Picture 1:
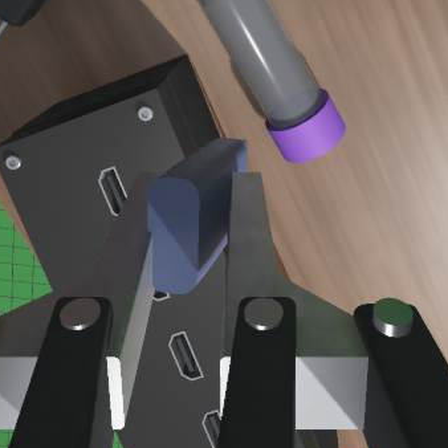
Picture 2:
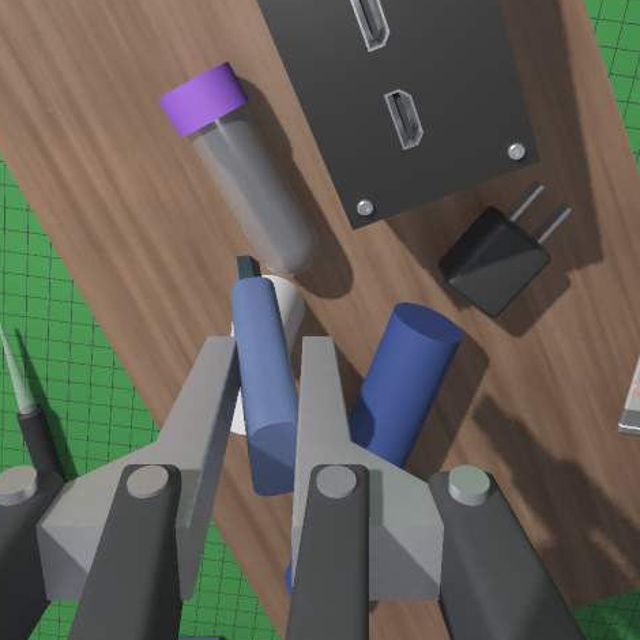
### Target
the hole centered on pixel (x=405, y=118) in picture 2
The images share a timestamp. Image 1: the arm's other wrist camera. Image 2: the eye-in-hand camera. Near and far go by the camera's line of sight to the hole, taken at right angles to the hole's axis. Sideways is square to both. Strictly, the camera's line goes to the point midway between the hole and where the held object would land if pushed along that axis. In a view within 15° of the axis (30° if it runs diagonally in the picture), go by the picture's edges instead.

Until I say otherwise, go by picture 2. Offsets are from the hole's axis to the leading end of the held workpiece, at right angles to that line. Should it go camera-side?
Yes.

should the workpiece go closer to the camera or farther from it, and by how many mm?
closer to the camera, 15.6 mm

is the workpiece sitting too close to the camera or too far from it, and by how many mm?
too far from the camera, 15.6 mm

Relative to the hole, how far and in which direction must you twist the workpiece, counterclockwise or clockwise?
Twist it 21° counterclockwise.

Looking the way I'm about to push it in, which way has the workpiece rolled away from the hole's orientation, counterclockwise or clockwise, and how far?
Clockwise, 21°.

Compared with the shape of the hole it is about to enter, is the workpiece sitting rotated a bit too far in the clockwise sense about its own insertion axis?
Yes

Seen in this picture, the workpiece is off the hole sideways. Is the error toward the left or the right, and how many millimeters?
Toward the left, 41.8 mm

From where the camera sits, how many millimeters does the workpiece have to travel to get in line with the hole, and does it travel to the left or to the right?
41.8 mm, to the right

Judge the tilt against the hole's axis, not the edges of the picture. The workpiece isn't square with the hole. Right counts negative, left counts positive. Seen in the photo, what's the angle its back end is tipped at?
-7°

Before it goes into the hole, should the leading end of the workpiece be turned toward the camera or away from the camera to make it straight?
away

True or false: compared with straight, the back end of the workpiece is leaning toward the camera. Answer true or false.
false
